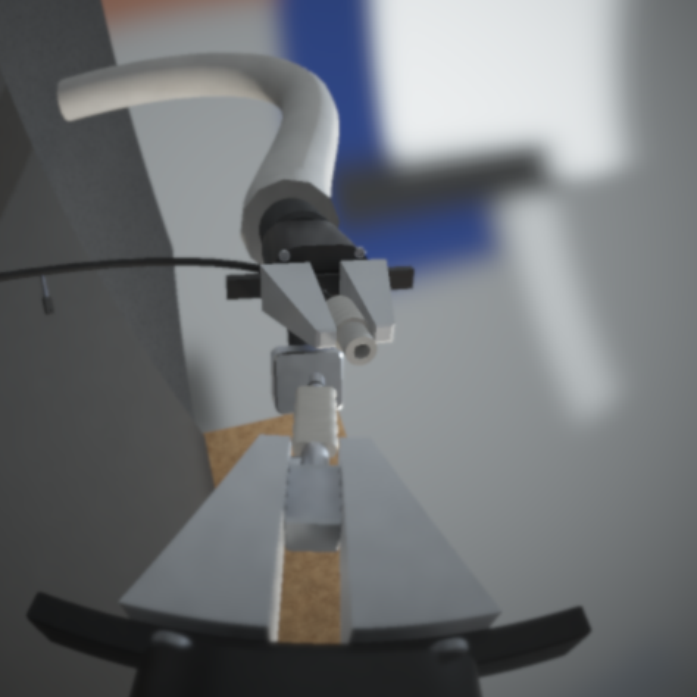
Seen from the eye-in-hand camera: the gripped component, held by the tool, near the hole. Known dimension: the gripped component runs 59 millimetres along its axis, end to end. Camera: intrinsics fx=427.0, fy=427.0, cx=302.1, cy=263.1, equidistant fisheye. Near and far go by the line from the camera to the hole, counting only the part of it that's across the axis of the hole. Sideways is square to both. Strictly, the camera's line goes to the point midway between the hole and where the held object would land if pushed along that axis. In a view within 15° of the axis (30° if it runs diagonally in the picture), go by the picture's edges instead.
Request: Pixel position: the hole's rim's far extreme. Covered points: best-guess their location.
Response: [364, 357]
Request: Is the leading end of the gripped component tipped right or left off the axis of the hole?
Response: right
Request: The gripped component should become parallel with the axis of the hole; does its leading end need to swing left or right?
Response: left
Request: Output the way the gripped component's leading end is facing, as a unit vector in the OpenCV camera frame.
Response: [0.04, -0.32, 0.95]
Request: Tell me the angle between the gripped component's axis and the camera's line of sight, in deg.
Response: 33
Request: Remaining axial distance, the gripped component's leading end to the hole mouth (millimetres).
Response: 7.8 mm
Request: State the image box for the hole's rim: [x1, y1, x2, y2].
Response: [353, 344, 369, 358]
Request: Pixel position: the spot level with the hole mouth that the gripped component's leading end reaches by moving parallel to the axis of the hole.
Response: [311, 361]
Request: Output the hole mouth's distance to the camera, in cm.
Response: 13.9 cm
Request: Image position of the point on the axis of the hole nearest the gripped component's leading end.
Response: [368, 363]
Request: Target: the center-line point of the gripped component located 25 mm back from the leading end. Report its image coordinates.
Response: [315, 428]
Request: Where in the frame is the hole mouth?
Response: [361, 351]
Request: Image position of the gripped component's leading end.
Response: [316, 374]
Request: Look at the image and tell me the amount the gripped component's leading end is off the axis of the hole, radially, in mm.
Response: 16.6
